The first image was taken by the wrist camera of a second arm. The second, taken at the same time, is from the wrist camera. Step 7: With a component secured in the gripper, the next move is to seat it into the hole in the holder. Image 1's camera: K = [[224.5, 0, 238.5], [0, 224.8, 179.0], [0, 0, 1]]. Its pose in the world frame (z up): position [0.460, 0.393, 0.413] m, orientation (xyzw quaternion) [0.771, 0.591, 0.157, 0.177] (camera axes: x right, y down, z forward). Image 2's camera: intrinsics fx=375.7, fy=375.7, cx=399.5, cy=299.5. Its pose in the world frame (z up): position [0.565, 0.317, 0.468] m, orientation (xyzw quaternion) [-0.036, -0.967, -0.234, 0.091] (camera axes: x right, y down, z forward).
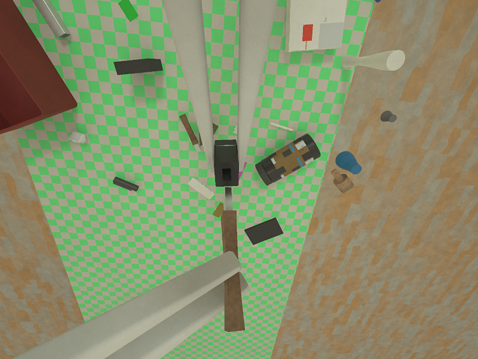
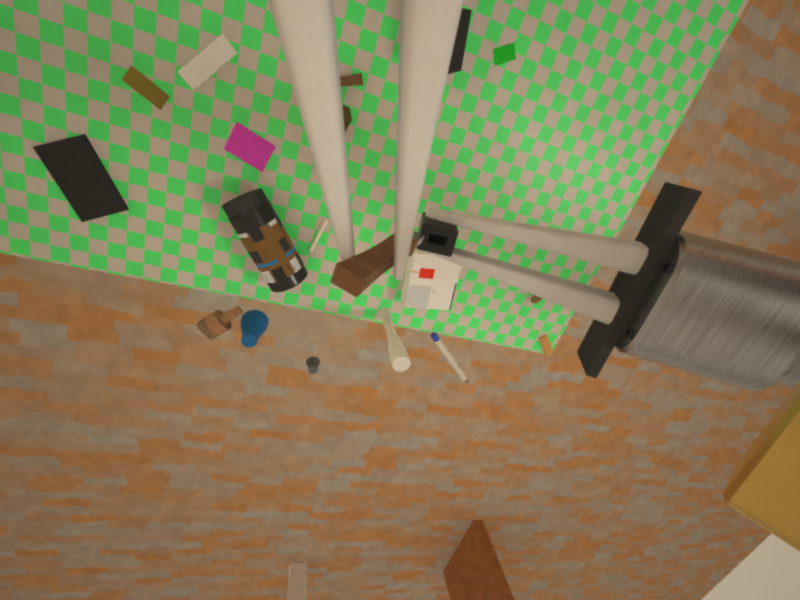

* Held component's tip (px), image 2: (416,235)
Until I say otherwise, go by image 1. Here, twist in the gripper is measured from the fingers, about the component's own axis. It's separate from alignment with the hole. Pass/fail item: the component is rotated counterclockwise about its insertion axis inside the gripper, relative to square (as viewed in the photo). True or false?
False
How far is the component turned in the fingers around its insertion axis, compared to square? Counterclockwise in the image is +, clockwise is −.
-23°
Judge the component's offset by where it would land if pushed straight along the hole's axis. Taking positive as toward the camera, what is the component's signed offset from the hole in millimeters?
-10.8 mm
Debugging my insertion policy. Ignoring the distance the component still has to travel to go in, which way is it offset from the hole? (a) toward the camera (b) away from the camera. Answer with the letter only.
b
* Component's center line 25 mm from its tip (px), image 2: (397,247)
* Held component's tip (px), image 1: (227,190)
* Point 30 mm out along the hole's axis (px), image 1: (228,215)
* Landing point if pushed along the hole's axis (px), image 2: (416,234)
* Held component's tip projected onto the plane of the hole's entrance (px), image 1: (227,188)
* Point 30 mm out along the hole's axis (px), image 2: (440,260)
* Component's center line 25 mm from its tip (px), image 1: (229,230)
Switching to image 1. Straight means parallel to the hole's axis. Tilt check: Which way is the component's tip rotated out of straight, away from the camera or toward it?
The tip is rotated 18° toward the camera.
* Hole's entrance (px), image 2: (437,240)
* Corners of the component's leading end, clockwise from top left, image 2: (410,228), (424,235), (421,242), (407,235)
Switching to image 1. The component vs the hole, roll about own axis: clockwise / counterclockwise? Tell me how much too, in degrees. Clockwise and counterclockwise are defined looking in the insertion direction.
10° clockwise
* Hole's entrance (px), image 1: (226,174)
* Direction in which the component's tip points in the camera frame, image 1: [-0.07, -0.86, 0.50]
